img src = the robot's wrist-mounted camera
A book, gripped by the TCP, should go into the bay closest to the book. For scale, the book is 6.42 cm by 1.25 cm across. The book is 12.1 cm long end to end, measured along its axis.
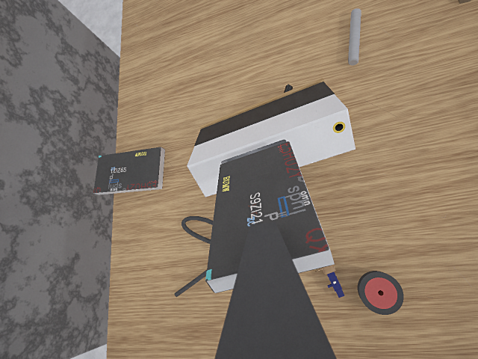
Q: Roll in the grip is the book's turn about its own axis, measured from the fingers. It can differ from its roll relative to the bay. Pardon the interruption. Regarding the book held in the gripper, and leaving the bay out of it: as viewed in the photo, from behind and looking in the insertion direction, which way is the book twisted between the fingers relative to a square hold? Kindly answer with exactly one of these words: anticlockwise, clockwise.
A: anticlockwise
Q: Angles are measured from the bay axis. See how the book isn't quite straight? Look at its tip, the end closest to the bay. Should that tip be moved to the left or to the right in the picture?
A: Right
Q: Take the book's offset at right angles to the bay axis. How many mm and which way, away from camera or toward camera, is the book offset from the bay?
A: 7.2 mm toward the camera.
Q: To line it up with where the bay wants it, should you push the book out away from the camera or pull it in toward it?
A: Push out
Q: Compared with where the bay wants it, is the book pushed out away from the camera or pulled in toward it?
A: Pulled in
